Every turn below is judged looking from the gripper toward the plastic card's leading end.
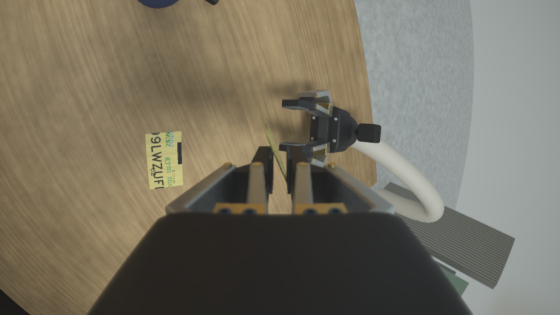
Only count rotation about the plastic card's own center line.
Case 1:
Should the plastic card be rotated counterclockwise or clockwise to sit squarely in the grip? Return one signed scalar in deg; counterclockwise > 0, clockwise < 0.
-22
